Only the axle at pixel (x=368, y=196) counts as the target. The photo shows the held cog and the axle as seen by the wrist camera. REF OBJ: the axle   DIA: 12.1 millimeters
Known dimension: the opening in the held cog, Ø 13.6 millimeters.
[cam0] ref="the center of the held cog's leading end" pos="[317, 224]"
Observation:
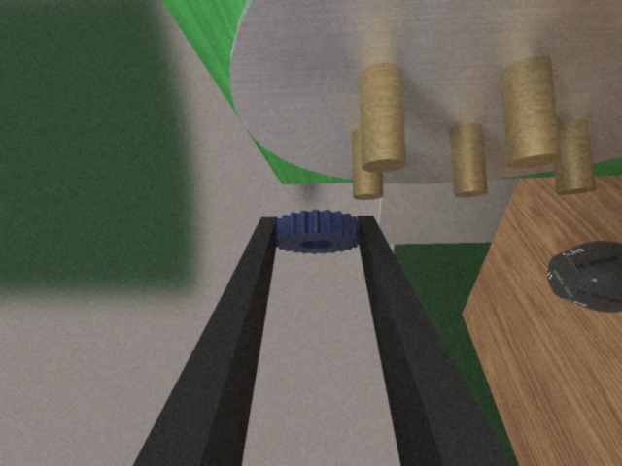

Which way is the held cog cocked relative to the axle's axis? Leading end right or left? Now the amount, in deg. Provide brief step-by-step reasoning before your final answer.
Leading end at [317, 224]
10 mm back along its center line: [317, 247]
If it were straight, that would be at [317, 248]
The difference has a component of 0.4 px right
At about 2.46 px/mm, that's 0.4 / 2.46 = 0.2 mm
Its tail end leans asin(0.2 / 10) = 1° that way, so its leading end points left
Answer: left, 1 degree

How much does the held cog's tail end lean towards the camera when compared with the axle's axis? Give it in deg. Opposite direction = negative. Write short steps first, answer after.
If it were straight, the held cog would be seen about 83° from end-on
It's seen about 72° from end-on
Its tail end leans 83 - 72 = 11° towards the camera, so its leading end points away from the camera
Answer: 11

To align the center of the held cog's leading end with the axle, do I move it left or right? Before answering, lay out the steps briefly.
Leading end at [317, 224], axle at [368, 196]
Gap along the axis ≈ 10.2 mm
Pushed straight on, it lands at [316, 199]
Its miss has a component of 51.4 px left
Scale that way ≈ 2.46 px/mm
Offset = 51.4 / 2.46 = 20.9 mm
Answer: right
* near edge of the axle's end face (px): [369, 193]
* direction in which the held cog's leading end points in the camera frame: [-0.02, -0.95, 0.31]
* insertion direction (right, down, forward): [-0.02, -0.99, 0.11]
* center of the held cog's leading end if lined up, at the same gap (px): [369, 222]
